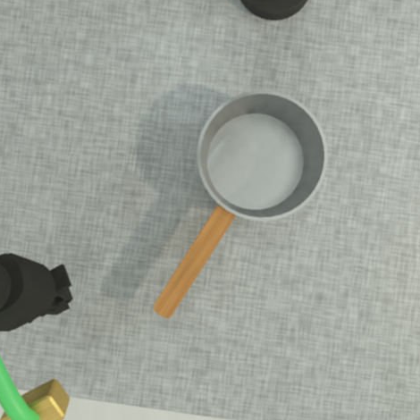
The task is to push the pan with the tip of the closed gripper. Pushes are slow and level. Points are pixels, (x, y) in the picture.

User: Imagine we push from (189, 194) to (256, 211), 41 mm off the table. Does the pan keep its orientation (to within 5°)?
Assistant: No
